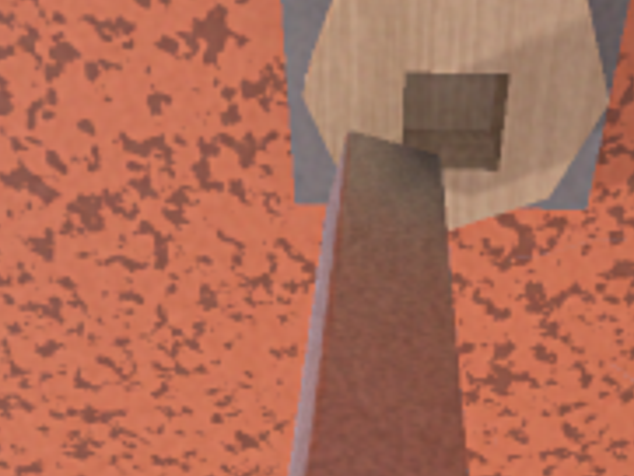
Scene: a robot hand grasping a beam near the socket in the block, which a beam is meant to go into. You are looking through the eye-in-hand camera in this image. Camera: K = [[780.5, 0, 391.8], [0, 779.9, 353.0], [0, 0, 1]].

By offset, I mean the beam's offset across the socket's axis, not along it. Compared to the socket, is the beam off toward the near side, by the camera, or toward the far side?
Toward the far side, 10 mm.
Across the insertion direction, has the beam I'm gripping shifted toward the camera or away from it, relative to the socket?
It has shifted away from the camera.
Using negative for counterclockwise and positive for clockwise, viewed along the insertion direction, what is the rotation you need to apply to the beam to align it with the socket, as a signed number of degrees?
-15°
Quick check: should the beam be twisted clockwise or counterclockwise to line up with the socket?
counterclockwise
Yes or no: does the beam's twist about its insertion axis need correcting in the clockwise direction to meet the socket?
No
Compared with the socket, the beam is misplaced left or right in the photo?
Left
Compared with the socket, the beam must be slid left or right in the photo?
Right
